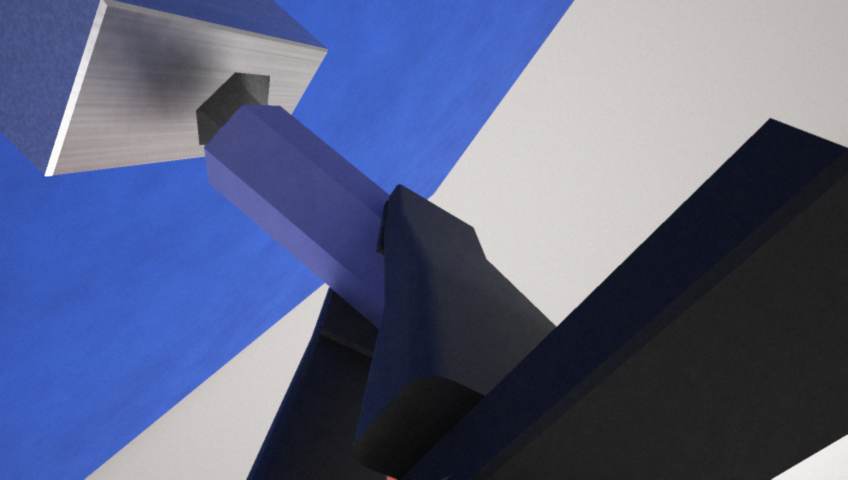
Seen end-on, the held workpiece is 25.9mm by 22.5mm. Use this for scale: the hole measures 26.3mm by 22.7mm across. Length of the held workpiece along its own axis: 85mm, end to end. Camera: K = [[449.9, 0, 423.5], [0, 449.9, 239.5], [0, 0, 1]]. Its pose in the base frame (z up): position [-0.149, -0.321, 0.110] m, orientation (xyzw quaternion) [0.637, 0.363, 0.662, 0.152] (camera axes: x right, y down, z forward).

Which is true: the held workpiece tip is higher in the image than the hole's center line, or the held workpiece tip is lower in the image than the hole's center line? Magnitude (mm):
Lower, 5 mm
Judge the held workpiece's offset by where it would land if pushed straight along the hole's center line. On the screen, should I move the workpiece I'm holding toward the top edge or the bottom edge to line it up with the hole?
top
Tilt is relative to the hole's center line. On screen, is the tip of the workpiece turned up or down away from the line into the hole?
down
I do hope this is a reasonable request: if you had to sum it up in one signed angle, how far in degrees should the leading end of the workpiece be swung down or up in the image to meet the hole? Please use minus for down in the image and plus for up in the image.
+3°
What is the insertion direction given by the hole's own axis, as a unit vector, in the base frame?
[0.00, 0.00, -1.00]
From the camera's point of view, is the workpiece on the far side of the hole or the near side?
The near side
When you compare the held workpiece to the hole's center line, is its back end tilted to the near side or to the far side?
Near side
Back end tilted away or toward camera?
toward
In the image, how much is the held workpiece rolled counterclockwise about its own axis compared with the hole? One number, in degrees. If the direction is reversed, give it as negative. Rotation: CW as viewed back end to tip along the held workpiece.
0
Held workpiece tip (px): [242, 142]
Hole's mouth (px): [235, 110]
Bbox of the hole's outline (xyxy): [196, 72, 269, 144]
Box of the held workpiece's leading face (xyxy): [205, 105, 275, 178]
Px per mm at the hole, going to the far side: 2.2
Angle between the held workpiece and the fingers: 66°
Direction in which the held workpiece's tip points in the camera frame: [-0.77, -0.63, 0.10]
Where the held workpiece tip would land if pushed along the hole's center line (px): [211, 112]
